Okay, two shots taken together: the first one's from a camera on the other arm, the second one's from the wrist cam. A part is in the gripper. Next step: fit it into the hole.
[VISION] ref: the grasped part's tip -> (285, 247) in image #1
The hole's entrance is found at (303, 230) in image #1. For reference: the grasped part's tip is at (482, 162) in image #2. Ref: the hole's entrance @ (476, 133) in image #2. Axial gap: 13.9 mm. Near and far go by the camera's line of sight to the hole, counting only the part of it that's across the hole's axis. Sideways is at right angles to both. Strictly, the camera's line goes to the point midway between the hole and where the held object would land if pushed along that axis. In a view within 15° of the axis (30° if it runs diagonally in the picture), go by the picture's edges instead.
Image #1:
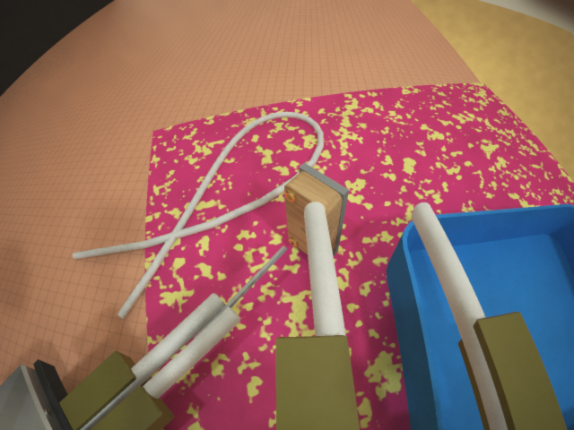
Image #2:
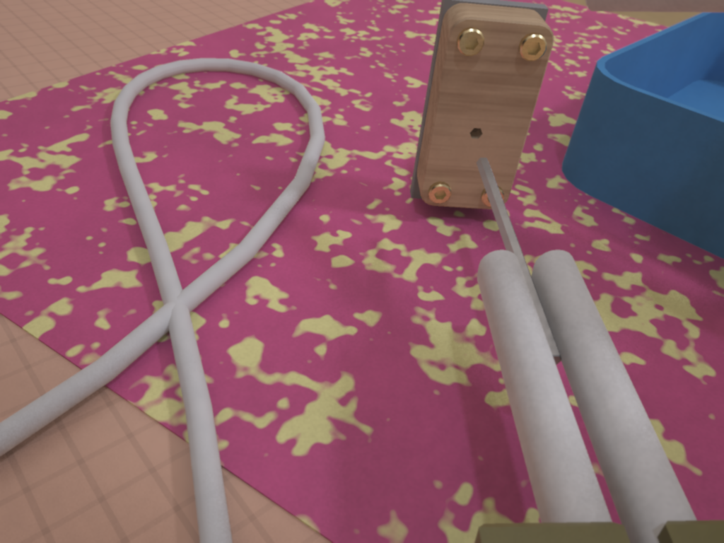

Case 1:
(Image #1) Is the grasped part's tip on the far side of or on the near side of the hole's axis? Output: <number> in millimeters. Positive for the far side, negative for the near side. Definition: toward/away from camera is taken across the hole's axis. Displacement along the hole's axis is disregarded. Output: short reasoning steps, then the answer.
Image #1: tip at (285, 247), hole at (303, 230)
Image #2: tip at (482, 162), hole at (476, 133)
Let g be the gap along the axis, d the offset away from image #1's camera, and s the offset downward in image #1
s ≈ 0.0 mm
In image #1 it looks 13.3 mm out along the axis: 0.91 g + 0.4 d = 13.3
In image #2 it looks -1.0 mm across the axis (right is positive): -0.79 d + 0.61 s = -1.0
Solving: g = 14.1 mm, d = 1.3 mm
Answer: 1.3
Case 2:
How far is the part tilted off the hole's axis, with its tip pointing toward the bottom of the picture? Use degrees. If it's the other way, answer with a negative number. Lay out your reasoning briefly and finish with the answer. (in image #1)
Tip at (285, 247)
30 mm back along its center line: (246, 288)
If it were straight, that would be at (244, 286)
The difference has a component of 2.1 px toward the bottom of the picture
At about 1.98 px/mm, that's 2.1 / 1.98 = 1.1 mm
Its tail end leans asin(1.1 / 30) = 2° that way, so its tip points toward the top of the picture
Answer: -2
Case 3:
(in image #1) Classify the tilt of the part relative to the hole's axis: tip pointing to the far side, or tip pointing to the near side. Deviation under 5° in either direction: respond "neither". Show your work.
If it were straight, the part would be seen about 71° from end-on
It's seen about 72° from end-on
Its tail end leans 72 - 71 = 1° to the far side, so its tip points to the near side
Answer: neither
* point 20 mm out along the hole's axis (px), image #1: (277, 254)
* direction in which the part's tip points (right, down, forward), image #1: [0.65, -0.65, 0.39]
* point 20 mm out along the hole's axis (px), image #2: (489, 169)
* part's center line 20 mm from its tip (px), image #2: (498, 207)
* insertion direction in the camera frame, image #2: [-0.02, -0.64, 0.77]
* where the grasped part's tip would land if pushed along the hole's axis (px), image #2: (473, 137)
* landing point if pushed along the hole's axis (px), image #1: (302, 230)
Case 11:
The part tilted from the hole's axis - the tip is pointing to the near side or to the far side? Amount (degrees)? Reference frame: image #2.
near side, 3°
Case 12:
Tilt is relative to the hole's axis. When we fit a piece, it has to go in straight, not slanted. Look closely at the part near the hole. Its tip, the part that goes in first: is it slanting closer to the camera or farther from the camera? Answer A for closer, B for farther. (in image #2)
A
